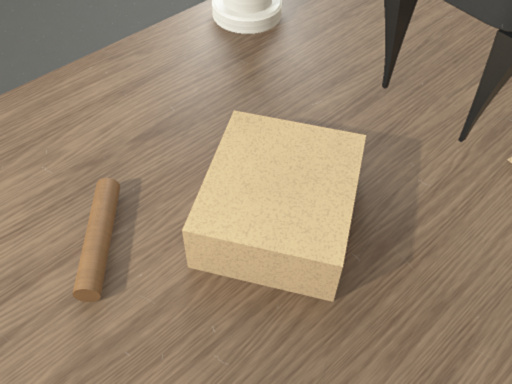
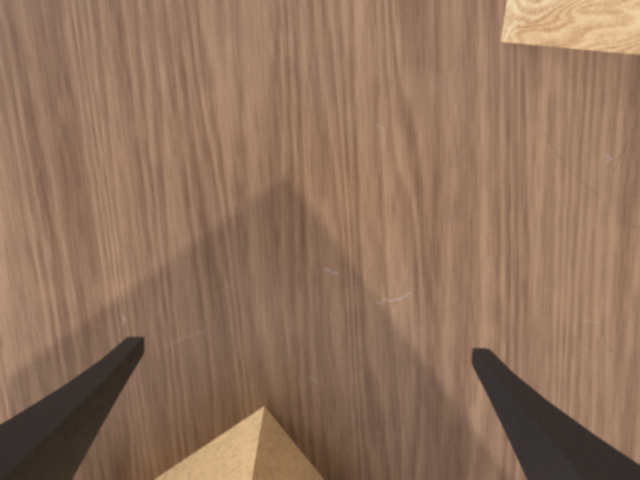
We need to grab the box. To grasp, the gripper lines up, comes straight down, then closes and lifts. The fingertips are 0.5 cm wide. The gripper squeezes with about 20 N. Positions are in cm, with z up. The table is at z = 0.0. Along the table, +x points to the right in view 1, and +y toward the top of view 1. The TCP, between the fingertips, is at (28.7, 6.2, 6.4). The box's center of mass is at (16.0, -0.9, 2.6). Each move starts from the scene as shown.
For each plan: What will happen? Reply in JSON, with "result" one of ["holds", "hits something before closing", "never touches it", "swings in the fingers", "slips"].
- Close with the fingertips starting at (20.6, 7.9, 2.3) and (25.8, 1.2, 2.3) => {"result": "slips"}
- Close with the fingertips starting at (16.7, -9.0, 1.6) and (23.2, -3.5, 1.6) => {"result": "slips"}
